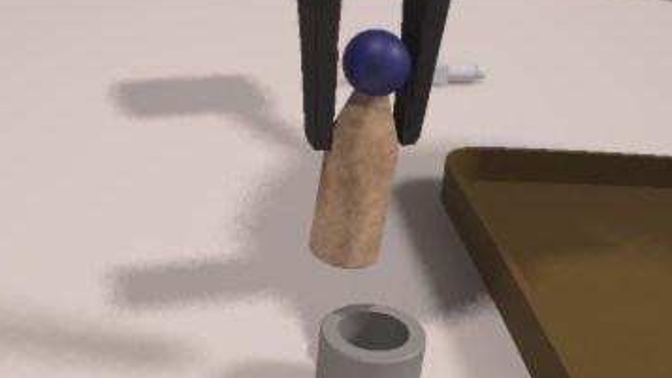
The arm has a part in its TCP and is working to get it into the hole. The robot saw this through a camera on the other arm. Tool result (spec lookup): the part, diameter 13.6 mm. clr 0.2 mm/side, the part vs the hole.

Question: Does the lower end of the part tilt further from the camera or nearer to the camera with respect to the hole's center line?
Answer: nearer
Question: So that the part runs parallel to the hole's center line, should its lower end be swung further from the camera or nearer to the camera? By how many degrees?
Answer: 2 deg further
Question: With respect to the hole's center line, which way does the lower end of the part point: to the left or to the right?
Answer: left
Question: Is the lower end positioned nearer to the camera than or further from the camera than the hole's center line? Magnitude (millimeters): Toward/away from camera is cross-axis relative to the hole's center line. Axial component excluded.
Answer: 7.7 mm further
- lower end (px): [342, 253]
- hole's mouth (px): [373, 330]
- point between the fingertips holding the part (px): [362, 143]
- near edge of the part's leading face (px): [340, 268]
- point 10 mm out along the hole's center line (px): [379, 285]
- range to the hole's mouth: 17.6 cm
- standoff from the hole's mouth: 11.8 mm
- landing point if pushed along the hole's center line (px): [337, 305]
